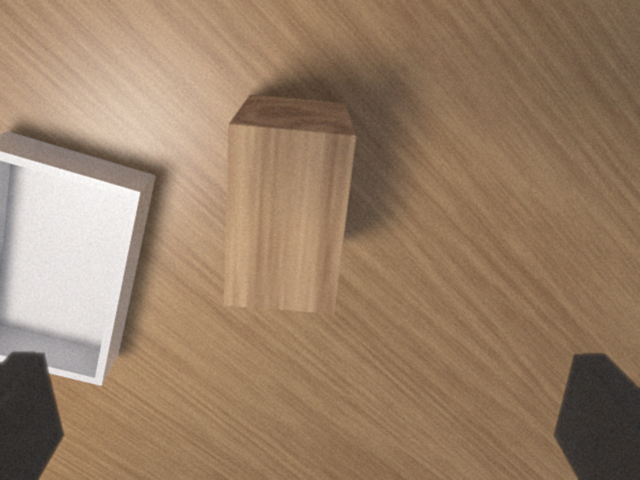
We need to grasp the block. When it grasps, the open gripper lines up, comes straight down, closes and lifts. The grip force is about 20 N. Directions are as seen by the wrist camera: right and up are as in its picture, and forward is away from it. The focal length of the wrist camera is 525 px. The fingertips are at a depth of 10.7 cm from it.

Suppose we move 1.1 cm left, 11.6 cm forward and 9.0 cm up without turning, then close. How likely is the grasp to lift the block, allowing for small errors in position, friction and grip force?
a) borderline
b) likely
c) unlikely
b

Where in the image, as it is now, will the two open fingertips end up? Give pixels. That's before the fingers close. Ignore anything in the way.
(167, 99) and (410, 102)

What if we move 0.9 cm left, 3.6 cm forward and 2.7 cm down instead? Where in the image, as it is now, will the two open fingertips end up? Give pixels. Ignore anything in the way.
(90, 455) and (470, 454)
